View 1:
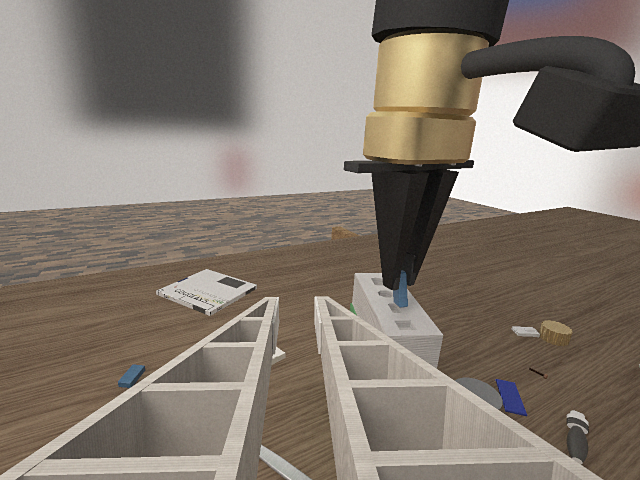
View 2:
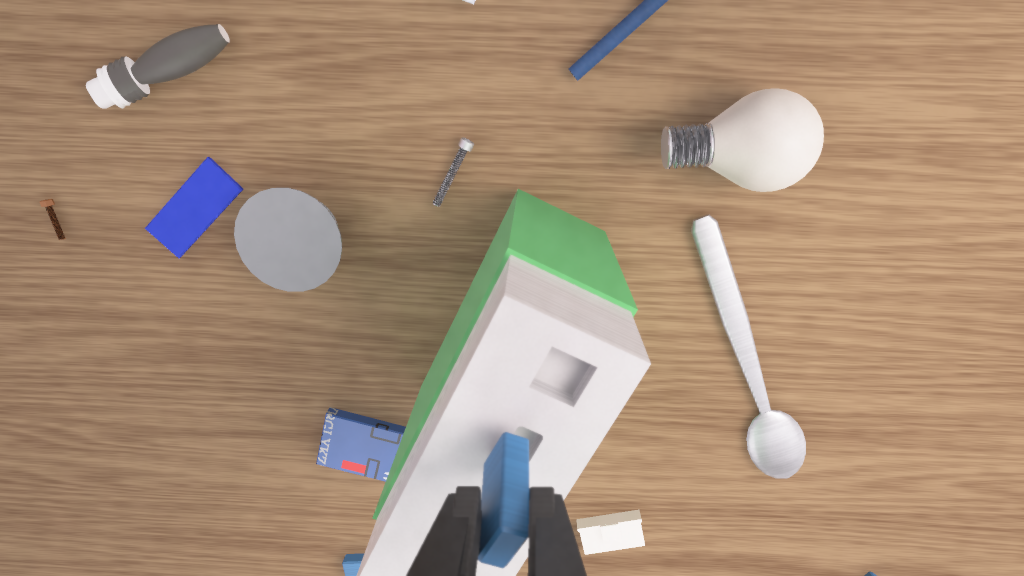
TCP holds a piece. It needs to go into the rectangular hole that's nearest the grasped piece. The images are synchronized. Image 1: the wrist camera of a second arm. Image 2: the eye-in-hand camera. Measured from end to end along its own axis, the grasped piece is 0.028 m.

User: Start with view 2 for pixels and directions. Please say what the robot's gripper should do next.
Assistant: Tilt the piece's back end 2° left and 13° towards the camera, pivoting on its leading end. Move the piece 3.5 mm right and 2.4 mm away from the camera. Then push it straight in.
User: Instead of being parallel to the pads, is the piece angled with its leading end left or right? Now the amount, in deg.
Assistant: 1° left
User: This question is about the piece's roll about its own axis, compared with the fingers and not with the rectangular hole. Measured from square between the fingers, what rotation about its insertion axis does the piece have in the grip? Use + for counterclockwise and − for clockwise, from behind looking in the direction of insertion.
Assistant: -26°
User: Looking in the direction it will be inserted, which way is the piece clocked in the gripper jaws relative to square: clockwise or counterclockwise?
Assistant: Clockwise
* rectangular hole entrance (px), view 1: (394, 308)
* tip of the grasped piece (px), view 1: (400, 304)
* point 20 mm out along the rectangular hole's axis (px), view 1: (397, 285)
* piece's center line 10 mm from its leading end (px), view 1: (400, 292)
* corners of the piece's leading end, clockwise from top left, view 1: (394, 303), (401, 302), (407, 306), (400, 307)
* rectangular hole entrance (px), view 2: (519, 451)
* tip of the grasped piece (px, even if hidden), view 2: (506, 450)
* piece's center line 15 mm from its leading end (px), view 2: (504, 500)
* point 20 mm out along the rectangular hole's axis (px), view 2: (517, 503)
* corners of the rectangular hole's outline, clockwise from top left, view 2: (518, 424), (544, 436), (520, 477), (495, 466)
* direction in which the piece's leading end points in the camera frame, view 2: [0.01, -0.55, 0.84]
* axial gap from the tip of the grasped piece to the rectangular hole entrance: 3.4 mm
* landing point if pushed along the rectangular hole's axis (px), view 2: (506, 442)
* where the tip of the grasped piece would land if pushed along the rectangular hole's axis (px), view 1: (400, 308)
